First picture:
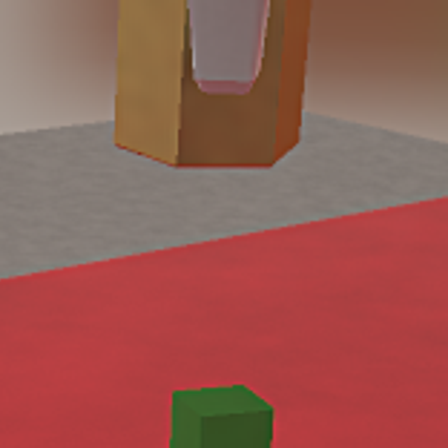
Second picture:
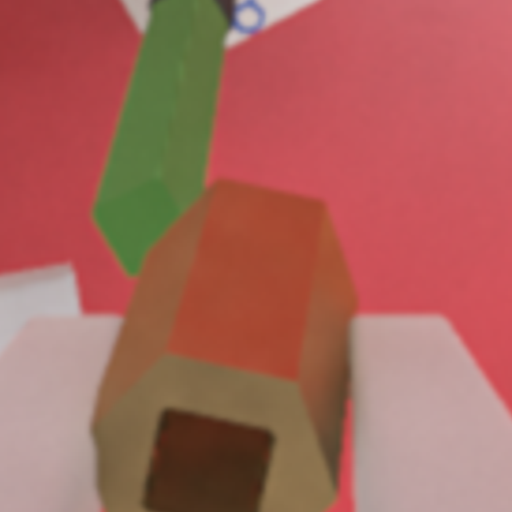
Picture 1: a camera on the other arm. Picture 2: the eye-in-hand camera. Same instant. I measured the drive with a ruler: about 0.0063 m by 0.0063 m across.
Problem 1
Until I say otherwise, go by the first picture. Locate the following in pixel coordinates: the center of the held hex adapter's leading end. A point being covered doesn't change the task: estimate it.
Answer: (207, 146)
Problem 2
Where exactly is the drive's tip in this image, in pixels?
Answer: (222, 400)
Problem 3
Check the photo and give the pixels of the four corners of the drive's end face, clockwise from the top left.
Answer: (170, 391), (243, 384), (276, 409), (201, 416)
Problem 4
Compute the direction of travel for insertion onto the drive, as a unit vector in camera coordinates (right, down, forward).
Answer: [-0.03, 0.91, 0.41]
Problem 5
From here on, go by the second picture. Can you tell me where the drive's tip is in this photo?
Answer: (144, 227)
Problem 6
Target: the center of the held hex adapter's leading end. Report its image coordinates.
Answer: (253, 273)
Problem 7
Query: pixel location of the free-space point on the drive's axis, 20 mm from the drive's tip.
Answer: (122, 325)
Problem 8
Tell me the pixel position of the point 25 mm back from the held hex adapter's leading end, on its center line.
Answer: (216, 433)
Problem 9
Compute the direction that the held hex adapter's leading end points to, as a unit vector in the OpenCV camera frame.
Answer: [0.06, -0.24, 0.97]
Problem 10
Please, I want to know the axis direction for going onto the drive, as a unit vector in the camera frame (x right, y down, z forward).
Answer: [0.00, -0.22, 0.98]
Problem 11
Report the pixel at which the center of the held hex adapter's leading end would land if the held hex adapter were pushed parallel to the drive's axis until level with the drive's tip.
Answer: (259, 190)
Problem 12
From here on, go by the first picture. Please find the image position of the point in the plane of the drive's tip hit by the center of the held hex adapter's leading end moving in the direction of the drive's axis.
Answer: (196, 363)
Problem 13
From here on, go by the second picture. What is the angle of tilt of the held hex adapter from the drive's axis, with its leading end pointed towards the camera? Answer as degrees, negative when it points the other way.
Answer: 2
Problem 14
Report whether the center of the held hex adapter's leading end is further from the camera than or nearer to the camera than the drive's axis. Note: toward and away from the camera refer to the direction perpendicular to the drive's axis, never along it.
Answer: Nearer
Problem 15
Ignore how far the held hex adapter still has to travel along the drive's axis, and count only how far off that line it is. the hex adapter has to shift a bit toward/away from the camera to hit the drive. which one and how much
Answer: away, 4.4 mm
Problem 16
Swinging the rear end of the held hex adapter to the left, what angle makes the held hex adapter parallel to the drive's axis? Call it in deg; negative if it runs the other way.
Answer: -3
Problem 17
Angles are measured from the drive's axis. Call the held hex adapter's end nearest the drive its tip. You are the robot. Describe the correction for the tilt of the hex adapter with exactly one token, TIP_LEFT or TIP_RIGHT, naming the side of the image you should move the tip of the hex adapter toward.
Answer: TIP_LEFT
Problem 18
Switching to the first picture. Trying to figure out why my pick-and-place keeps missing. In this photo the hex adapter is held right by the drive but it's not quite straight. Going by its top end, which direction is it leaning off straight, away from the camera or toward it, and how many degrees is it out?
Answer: Toward the camera, 4°
